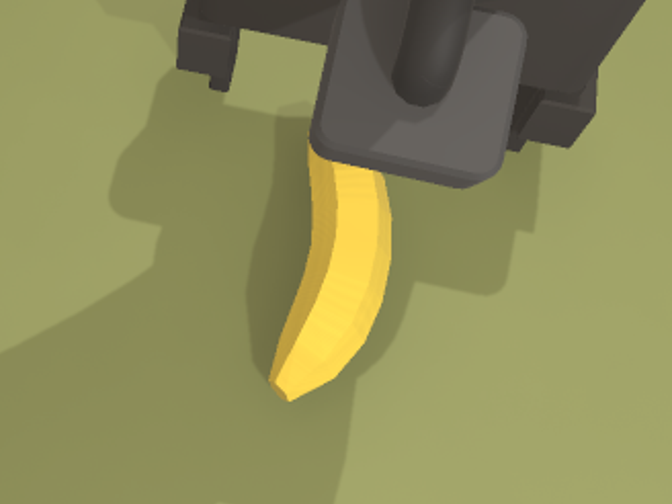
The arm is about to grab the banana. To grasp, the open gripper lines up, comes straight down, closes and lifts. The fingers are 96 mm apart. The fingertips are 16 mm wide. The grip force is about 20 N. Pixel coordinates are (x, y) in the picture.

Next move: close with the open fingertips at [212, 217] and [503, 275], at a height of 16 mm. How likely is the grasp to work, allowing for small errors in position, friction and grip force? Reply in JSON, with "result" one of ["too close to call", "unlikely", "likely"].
{"result": "too close to call"}
